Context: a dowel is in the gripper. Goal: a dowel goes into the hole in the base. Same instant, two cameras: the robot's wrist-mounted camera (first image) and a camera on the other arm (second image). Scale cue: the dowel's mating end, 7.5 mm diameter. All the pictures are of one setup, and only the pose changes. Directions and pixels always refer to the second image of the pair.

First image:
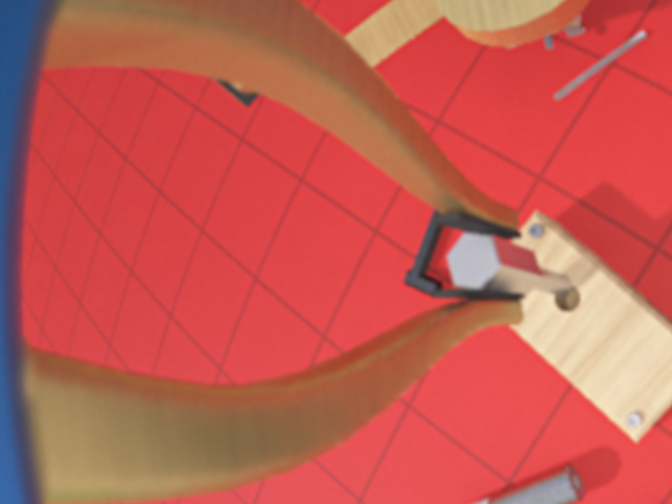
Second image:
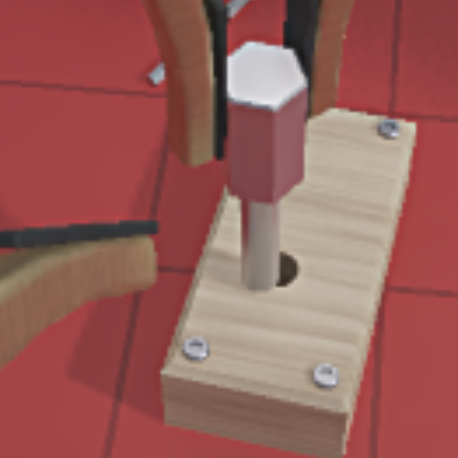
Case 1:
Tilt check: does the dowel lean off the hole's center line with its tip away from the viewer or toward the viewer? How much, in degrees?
away, 5°
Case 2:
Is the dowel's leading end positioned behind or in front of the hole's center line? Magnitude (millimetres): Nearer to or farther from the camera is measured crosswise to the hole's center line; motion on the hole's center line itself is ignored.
in front, 3.4 mm
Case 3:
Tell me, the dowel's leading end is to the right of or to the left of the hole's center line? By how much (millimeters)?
left, 3.1 mm
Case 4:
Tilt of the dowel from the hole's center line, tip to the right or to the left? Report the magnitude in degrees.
right, 1°

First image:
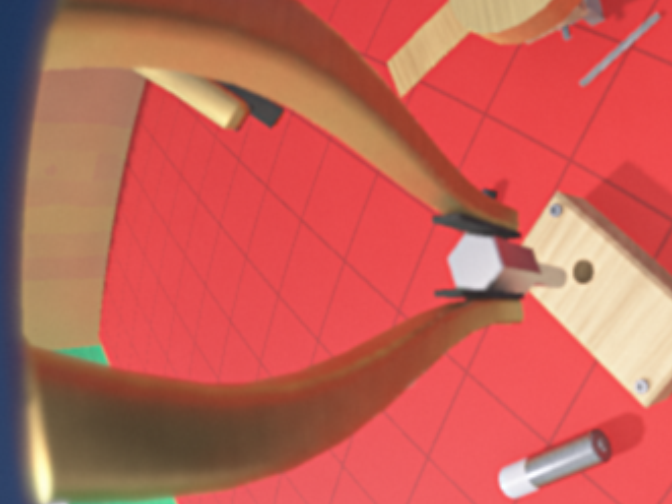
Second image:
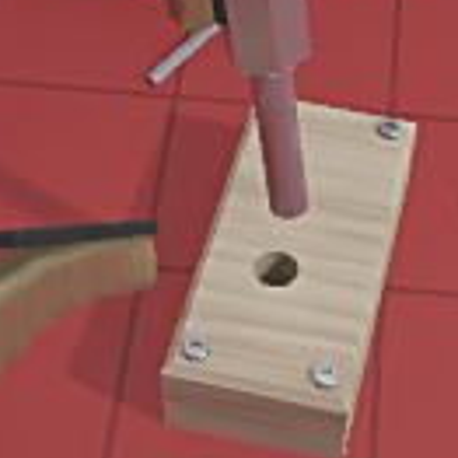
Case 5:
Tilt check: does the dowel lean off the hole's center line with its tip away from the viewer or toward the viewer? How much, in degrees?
toward, 11°
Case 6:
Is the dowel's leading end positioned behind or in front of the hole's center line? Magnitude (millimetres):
behind, 1.3 mm
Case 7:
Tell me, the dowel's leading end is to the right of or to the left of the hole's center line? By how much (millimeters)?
right, 2.2 mm
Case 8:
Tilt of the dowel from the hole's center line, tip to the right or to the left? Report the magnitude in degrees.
right, 8°

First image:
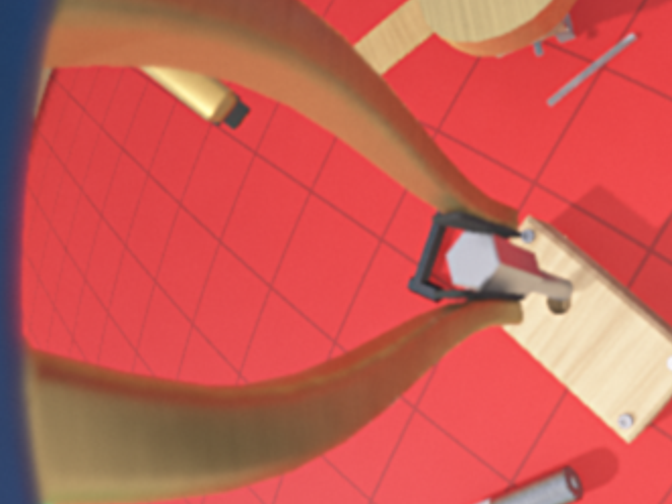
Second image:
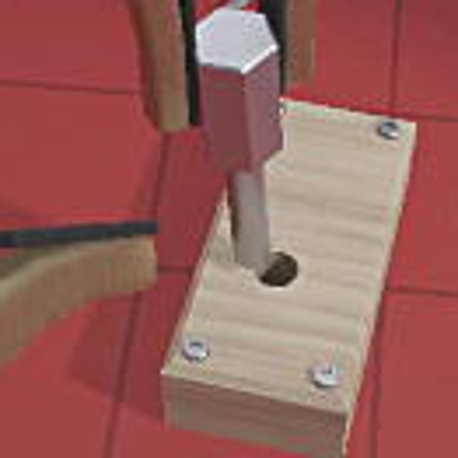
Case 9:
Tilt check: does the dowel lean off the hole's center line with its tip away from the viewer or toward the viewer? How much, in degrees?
away, 3°
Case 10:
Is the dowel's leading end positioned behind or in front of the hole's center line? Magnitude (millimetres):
behind, 0.8 mm
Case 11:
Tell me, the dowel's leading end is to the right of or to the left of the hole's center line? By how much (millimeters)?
left, 4.7 mm
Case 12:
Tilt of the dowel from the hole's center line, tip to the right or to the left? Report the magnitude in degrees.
right, 4°

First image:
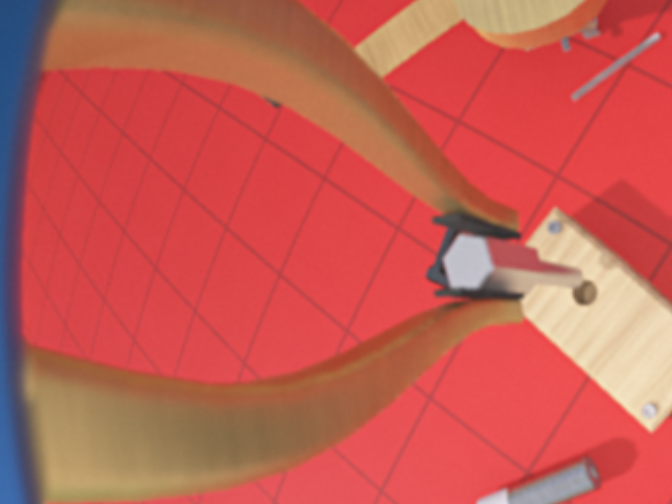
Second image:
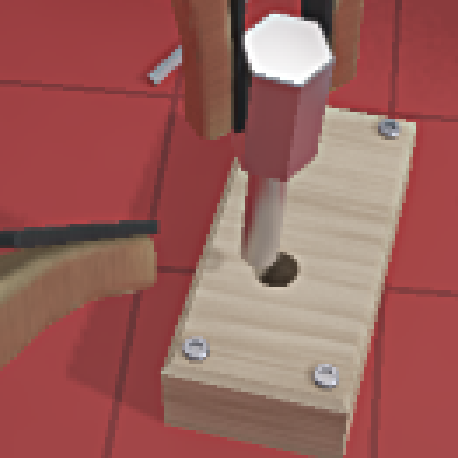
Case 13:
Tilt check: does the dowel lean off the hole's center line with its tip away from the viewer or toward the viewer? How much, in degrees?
away, 7°
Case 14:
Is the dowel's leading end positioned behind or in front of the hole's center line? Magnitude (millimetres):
in front, 3.2 mm
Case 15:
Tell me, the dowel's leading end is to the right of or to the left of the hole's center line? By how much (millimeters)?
left, 3.6 mm
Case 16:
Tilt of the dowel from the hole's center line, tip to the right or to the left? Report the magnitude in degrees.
left, 3°
